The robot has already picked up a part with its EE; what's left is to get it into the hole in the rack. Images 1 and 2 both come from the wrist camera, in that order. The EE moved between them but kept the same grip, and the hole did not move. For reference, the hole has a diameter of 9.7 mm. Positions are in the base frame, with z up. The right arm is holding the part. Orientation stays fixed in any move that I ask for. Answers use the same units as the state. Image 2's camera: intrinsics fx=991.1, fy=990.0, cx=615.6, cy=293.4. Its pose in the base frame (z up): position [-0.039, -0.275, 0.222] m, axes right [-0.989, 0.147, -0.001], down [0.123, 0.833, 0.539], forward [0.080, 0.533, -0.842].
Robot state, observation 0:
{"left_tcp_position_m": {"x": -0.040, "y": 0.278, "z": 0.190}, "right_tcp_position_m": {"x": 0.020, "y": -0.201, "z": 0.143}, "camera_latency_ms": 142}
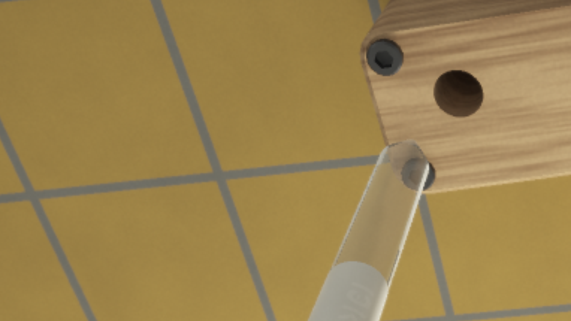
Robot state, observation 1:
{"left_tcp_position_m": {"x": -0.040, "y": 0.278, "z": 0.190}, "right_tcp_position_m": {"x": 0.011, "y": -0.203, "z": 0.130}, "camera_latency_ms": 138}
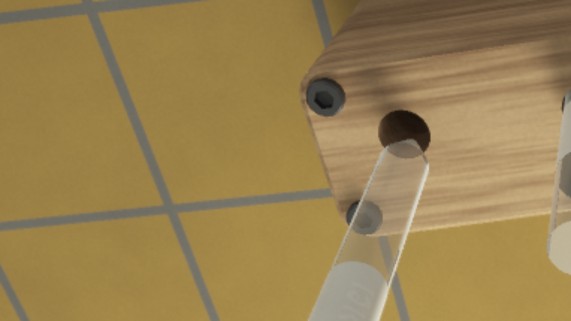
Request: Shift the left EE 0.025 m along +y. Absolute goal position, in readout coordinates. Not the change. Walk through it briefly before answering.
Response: Now at {"x": -0.040, "y": 0.278, "z": 0.190}
Move by {"x": 0.000, "y": 0.025, "z": 0.000}
x: -0.040 + 0.000 = -0.040
y: 0.278 + 0.025 = 0.303
z: 0.190 + 0.000 = 0.190
Answer: {"x": -0.040, "y": 0.303, "z": 0.190}
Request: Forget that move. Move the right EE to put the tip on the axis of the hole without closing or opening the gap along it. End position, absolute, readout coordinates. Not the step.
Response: {"x": 0.012, "y": -0.205, "z": 0.130}
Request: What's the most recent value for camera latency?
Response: 138 ms
